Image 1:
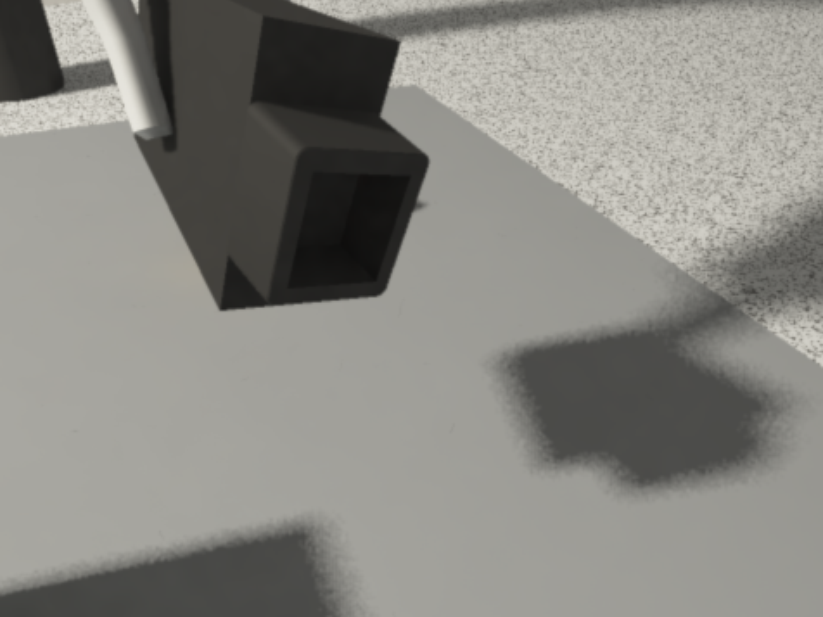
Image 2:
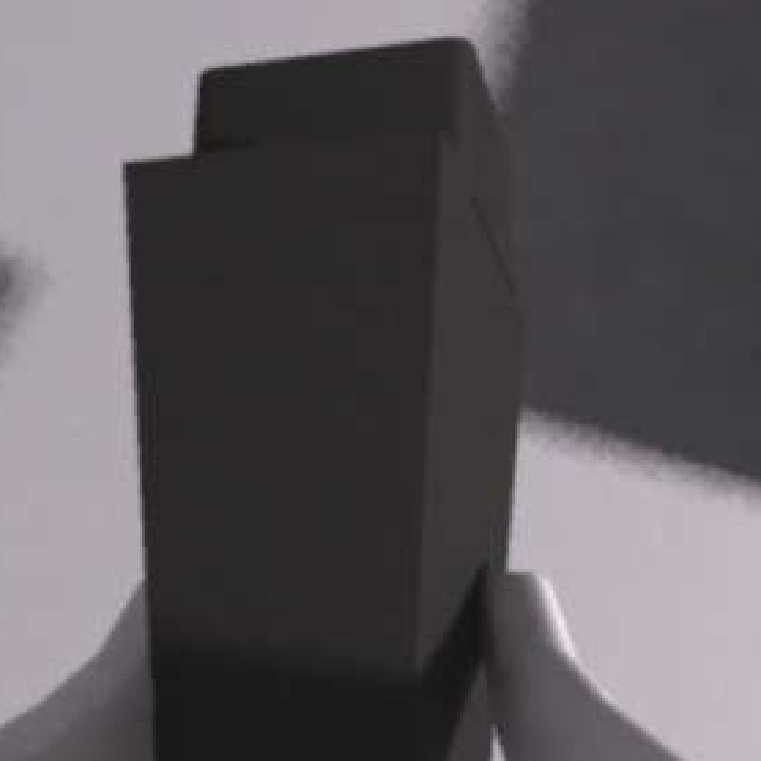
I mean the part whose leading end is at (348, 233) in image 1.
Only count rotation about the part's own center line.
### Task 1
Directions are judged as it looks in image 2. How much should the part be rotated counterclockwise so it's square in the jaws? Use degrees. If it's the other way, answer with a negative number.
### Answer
-14

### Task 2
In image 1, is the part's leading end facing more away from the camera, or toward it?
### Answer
Toward

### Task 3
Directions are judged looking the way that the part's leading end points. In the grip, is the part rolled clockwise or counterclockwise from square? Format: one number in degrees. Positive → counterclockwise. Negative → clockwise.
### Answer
14
